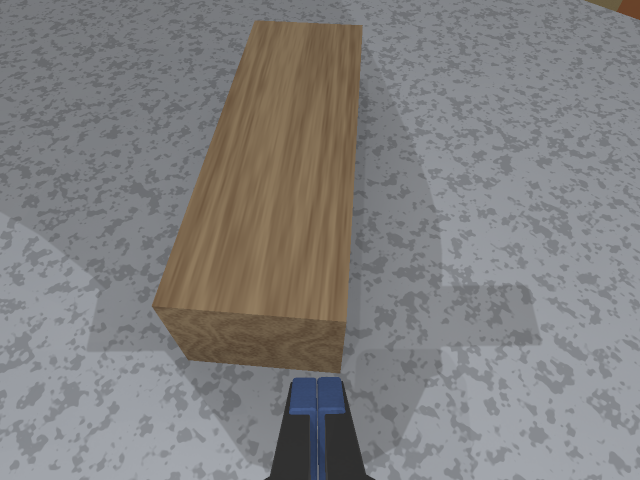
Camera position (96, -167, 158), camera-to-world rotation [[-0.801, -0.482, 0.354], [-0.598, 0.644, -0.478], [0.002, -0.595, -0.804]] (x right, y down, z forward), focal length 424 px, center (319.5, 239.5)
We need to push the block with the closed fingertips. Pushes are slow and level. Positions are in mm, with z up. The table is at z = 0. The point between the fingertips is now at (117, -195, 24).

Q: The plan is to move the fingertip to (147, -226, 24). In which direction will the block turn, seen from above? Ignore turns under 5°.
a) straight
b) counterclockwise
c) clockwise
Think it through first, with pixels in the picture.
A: The push goes from (317, 409) to (303, 286).
In the picture, it goes mostly up.
The center of mass is at (289, 165).
The push's line passes through the center of mass.
Pushing up, through the center of mass, slides it with almost no turn.
Answer: a

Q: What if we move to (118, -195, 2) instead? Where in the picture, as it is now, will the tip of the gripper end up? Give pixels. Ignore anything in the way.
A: (316, 426)

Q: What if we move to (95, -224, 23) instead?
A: (427, 377)
